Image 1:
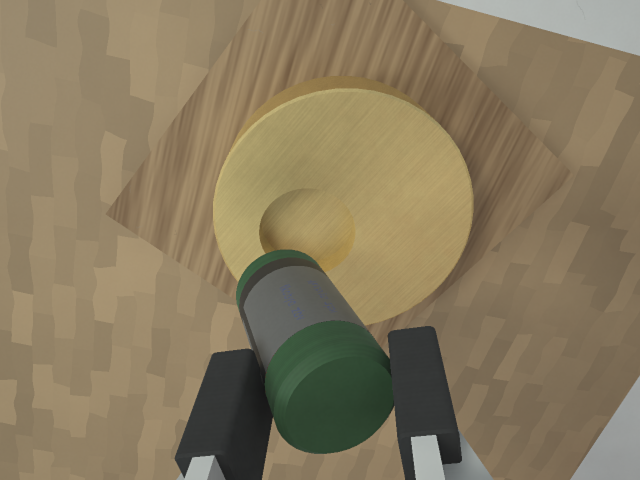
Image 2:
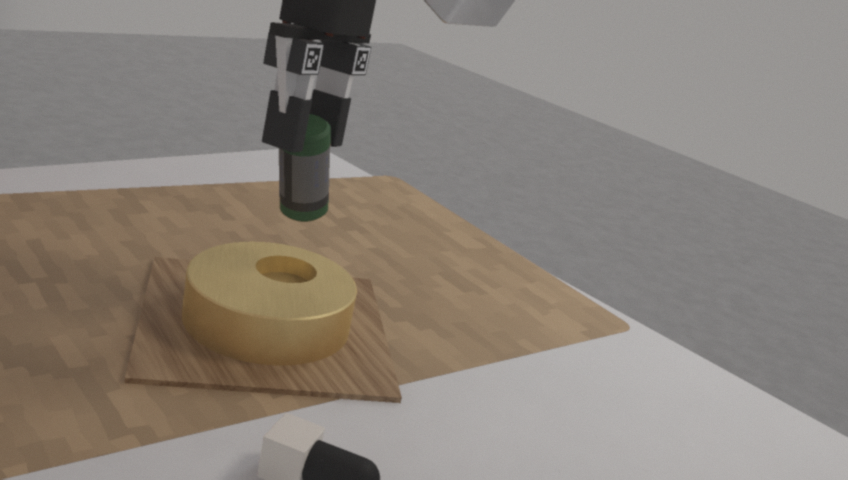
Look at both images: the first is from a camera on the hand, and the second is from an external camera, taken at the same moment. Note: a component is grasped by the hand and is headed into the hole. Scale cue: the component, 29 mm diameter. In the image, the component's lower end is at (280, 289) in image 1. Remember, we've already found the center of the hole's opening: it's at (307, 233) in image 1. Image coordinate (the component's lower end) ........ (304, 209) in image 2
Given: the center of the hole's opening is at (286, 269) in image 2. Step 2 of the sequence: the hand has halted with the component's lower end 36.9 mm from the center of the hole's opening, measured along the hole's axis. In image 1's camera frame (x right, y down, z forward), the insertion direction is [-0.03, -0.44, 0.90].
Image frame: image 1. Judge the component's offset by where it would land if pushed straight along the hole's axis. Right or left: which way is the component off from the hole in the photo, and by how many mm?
Left, 9 mm

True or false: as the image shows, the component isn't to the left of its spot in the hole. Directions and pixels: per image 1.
False

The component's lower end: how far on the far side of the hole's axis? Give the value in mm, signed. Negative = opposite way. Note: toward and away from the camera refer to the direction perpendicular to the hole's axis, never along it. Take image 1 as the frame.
2

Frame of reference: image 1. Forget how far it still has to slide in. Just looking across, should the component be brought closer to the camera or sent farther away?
closer

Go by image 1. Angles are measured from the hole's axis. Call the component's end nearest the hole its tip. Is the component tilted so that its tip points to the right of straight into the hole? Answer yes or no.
no

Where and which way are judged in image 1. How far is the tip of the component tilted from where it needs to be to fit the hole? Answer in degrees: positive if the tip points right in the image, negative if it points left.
-15°

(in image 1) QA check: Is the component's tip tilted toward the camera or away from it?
The tip is tilted 6° away from the camera.

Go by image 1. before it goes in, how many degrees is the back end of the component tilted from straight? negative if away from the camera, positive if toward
+6°
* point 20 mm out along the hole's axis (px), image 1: (307, 258)
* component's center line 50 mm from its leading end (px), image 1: (329, 384)
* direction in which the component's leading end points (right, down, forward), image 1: [-0.30, -0.35, 0.89]
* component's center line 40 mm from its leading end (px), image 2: (304, 152)
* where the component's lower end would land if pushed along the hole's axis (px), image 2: (295, 264)
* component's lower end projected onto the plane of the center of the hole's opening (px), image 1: (284, 238)

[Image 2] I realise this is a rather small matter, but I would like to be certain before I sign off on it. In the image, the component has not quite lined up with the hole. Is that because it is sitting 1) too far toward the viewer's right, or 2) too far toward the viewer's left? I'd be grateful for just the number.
1

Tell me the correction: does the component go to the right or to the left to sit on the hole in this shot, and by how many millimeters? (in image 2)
To the left, 5 millimeters
